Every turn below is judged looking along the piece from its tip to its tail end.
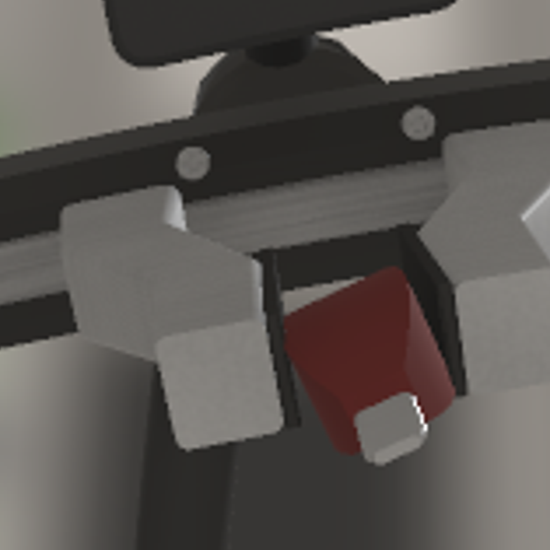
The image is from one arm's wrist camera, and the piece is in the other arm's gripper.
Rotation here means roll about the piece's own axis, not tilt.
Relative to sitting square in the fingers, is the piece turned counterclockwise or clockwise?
Counterclockwise

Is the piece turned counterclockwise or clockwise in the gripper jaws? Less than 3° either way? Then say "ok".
Counterclockwise
